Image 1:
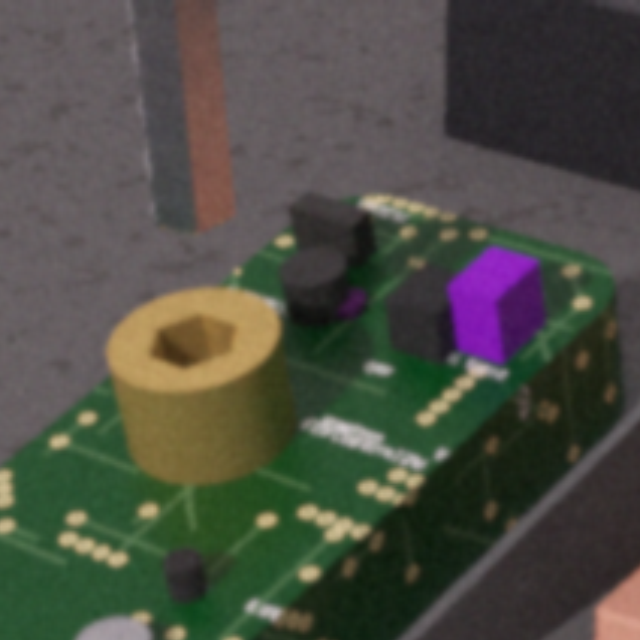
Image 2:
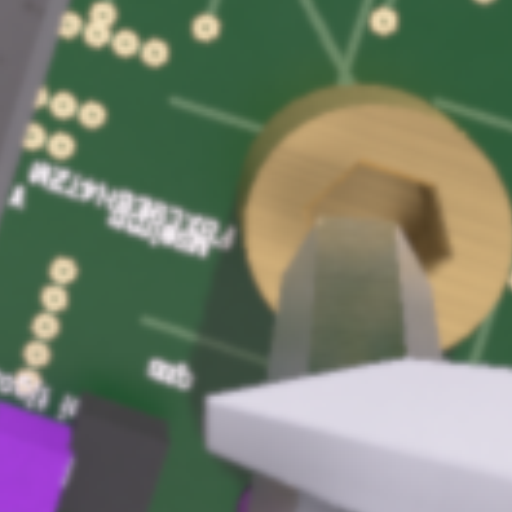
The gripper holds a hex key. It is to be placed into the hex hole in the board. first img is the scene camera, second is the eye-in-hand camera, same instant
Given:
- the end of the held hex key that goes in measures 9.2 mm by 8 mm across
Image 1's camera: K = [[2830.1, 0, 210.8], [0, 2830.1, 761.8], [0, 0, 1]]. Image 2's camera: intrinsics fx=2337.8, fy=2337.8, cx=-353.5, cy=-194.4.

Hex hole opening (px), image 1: [193, 338]
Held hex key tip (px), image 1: [193, 213]
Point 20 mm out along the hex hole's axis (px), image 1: [158, 172]
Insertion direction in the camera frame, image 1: [0.17, 0.72, 0.67]
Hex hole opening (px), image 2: [378, 233]
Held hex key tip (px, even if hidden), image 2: [355, 278]
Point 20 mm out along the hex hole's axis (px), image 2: [412, 292]
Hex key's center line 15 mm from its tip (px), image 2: [356, 331]
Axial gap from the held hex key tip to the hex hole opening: 15.4 mm
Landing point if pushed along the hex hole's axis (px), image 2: [335, 234]
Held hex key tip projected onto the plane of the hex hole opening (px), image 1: [219, 340]

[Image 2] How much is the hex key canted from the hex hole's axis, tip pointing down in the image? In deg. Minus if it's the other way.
-0.5

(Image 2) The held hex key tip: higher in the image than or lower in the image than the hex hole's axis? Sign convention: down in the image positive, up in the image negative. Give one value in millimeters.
0.2

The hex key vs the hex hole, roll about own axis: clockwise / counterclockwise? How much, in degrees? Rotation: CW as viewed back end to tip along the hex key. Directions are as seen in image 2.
16.4° counterclockwise

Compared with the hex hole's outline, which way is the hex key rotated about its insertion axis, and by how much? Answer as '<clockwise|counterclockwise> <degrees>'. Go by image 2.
counterclockwise 16.4

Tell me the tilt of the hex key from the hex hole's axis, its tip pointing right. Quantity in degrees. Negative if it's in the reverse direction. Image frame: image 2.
5.2

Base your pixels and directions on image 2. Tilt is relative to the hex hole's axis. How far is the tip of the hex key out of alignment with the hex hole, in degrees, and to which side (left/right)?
5.2 degrees, right

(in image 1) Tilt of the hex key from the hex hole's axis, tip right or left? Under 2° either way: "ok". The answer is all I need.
Left

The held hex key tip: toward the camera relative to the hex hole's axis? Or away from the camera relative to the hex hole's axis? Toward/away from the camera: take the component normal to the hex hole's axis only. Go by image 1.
Toward

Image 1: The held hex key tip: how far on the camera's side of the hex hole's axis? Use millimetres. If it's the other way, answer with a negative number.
1.3

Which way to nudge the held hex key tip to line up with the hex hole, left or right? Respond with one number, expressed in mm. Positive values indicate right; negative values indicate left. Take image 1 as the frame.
-2.6
